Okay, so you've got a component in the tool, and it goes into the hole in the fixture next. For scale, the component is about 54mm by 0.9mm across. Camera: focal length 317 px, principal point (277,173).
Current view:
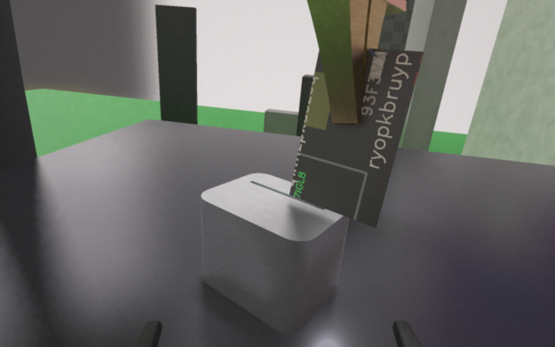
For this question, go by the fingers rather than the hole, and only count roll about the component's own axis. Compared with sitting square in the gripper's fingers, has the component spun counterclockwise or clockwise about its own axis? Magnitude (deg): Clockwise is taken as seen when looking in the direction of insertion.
0°
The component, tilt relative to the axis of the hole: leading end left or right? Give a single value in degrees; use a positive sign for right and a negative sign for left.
-5
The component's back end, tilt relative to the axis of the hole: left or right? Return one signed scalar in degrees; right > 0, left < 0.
5
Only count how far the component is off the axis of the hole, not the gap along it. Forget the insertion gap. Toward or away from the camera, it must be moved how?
Away from the camera
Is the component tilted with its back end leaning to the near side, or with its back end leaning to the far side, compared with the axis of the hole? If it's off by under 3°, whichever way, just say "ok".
Far side
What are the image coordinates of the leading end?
(329,210)
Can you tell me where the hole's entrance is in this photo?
(284,194)
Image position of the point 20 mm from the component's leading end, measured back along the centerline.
(337,175)
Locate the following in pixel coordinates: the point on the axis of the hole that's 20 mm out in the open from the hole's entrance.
(287,163)
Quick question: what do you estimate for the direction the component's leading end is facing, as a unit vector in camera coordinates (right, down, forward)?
[-0.19, 0.96, 0.21]
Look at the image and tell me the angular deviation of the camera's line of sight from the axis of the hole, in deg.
66
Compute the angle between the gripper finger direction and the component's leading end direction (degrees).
14
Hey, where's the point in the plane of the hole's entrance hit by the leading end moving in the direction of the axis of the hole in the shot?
(328,214)
